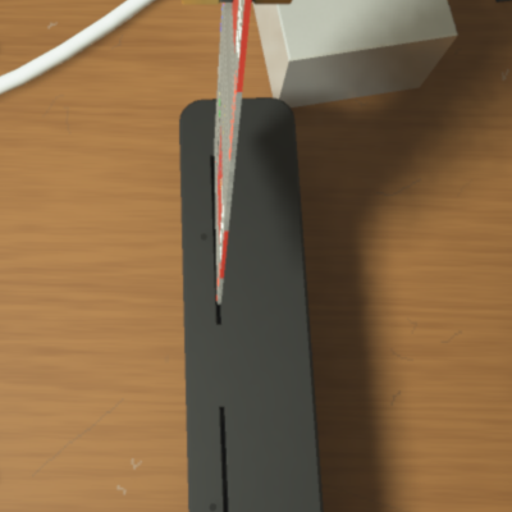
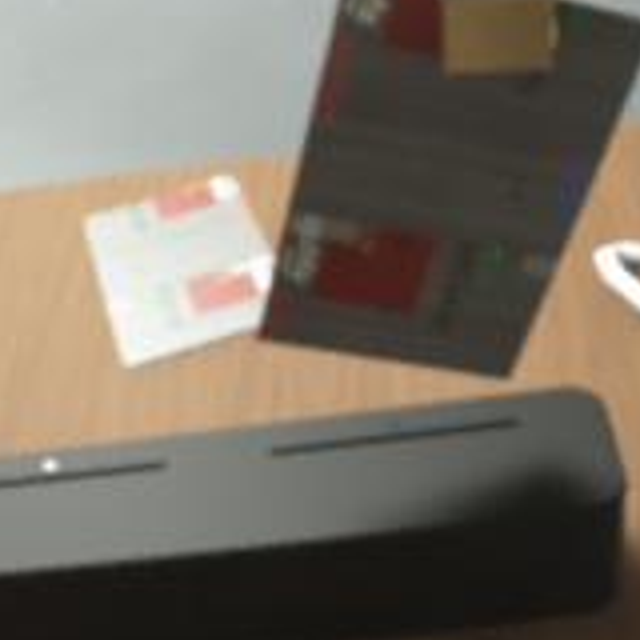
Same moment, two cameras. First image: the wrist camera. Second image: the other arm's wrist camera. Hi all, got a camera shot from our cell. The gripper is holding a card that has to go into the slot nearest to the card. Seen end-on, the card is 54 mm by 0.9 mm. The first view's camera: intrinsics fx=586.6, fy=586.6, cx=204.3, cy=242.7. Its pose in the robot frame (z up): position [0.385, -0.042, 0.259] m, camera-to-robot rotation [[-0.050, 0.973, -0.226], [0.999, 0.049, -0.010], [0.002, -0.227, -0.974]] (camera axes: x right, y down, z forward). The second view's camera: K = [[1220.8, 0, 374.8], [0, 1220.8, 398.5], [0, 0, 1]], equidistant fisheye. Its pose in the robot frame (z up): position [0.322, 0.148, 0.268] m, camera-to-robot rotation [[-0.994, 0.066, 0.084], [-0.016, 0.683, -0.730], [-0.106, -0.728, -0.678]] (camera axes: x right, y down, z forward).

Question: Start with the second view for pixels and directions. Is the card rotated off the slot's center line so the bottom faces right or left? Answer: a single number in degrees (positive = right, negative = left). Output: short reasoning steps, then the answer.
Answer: Bottom at [385, 360]
50 mm back along its center line: [451, 160]
If it were straight, that would be at [357, 153]
The difference has a component of 92.7 px right
At about 5.52 px/mm, that's 92.7 / 5.52 = 16.8 mm
Its top leans asin(16.8 / 50) = 20° that way, so its bottom points left
So: -20

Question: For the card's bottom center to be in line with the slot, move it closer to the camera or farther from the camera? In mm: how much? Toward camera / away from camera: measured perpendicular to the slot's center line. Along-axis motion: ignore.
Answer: 0.0 mm

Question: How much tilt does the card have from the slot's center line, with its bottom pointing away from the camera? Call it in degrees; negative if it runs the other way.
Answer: +2

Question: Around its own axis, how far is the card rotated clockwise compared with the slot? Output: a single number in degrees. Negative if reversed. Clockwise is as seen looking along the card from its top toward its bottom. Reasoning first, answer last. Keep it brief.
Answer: Across its bottom, its midline runs from [262, 340] to [502, 379]
Matched to the slot, that would run from [262, 343] to [502, 376]
So it's rolled about 2° clockwise
So: +2

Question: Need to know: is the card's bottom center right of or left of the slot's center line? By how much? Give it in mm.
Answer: 0.2 mm right

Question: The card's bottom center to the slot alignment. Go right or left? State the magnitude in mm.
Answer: 0.2 mm left
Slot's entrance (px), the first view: [215, 236]
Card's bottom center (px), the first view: [217, 216]
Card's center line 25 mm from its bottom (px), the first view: [221, 156]
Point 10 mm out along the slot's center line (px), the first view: [216, 228]
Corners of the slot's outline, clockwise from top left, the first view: [210, 157], [214, 157], [221, 320], [216, 320]
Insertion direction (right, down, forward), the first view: [0.00, 0.23, 0.97]
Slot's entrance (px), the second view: [394, 437]
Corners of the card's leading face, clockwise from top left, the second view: [262, 339], [502, 377], [503, 380], [262, 342]
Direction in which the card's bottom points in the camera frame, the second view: [-0.24, 0.70, 0.67]
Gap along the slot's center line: 22.5 mm
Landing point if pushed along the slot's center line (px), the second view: [395, 437]
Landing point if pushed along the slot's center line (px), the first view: [215, 236]
